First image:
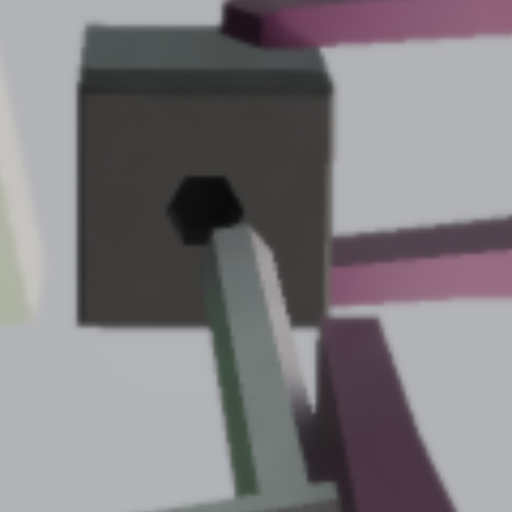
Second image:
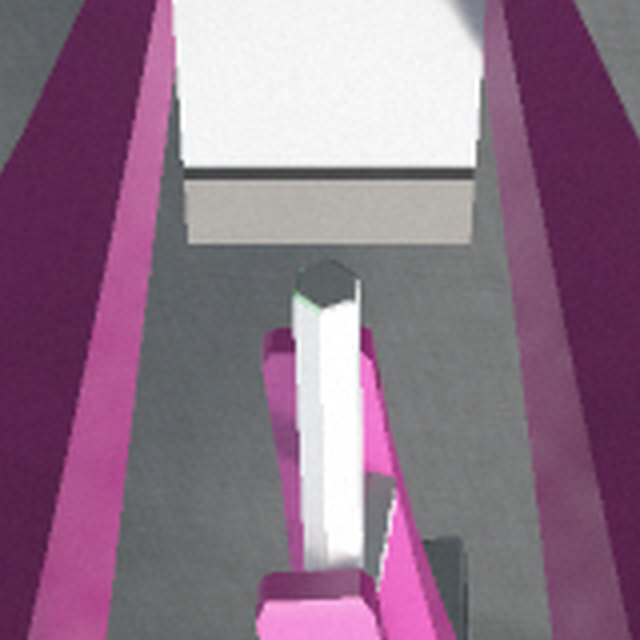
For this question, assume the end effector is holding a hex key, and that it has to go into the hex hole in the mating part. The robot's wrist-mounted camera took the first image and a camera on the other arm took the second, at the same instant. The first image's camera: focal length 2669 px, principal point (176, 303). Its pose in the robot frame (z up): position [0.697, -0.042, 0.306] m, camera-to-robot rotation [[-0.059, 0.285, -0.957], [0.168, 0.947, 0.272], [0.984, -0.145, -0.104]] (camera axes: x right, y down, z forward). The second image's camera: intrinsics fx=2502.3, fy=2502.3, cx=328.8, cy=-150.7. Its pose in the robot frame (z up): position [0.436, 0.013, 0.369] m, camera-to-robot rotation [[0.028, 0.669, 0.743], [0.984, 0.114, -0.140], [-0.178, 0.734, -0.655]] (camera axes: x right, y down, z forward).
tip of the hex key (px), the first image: (235, 256)
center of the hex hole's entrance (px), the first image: (204, 211)
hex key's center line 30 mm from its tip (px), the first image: (271, 435)
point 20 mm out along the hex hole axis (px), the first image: (214, 300)
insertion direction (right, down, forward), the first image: [-0.01, -0.26, 0.97]
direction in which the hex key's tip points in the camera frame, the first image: [-0.03, -0.28, 0.96]
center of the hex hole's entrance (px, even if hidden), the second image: (329, 135)
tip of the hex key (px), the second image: (326, 285)
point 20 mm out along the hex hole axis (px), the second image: (329, 353)
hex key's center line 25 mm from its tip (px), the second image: (333, 529)
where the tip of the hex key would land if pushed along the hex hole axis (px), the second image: (326, 156)
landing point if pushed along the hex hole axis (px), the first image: (228, 208)
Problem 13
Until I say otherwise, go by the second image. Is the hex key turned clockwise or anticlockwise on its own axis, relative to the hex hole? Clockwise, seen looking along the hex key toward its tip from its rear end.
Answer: anticlockwise
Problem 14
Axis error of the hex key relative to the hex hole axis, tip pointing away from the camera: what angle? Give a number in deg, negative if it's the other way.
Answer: 1
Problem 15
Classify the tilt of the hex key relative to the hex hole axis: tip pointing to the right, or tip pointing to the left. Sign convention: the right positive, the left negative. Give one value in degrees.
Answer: -1
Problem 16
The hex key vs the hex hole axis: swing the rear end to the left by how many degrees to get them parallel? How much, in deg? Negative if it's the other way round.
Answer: 1
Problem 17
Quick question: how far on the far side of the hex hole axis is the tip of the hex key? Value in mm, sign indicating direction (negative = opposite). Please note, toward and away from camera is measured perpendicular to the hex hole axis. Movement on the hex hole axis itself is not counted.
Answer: -1
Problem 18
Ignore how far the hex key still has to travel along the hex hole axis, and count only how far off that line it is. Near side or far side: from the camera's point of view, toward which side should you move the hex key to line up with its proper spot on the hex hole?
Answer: Far side
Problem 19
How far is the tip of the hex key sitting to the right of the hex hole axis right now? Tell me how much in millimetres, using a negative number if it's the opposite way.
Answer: 0
